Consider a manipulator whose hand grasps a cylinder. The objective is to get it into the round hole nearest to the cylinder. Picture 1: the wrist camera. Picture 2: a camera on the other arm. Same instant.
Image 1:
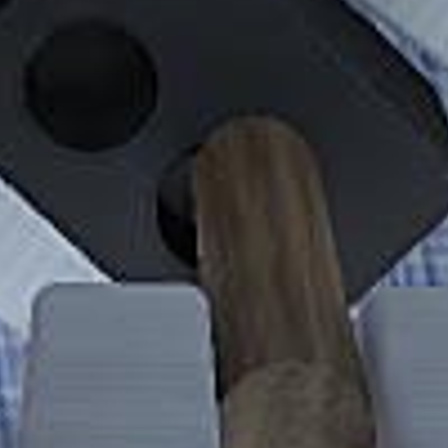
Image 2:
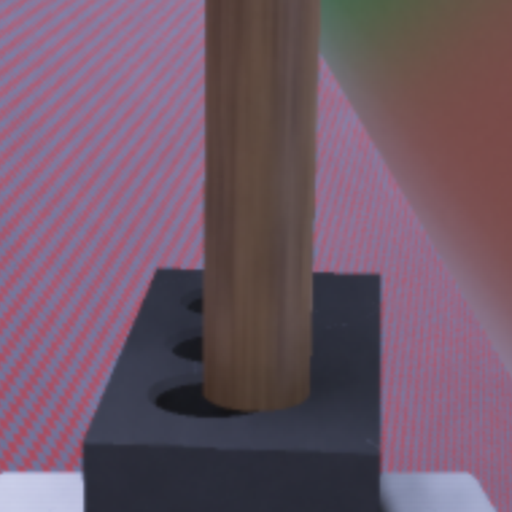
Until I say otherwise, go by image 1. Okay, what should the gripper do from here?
Move the cylinder 3 mm left and 3 mm away from the camera. Then guide it straight in.
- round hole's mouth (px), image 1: (223, 214)
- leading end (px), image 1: (254, 176)
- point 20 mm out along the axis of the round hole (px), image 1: (231, 295)
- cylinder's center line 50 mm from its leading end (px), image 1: (288, 402)
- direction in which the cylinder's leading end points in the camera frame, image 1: [0.01, -0.28, 0.96]
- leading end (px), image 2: (256, 392)
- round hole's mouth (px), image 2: (212, 394)
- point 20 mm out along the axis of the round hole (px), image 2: (213, 178)
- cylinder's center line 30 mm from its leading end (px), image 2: (261, 60)
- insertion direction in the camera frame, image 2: [0.01, 0.92, 0.38]
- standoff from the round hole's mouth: 0 mm
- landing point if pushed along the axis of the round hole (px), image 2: (256, 393)
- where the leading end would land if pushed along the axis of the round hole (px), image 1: (254, 176)
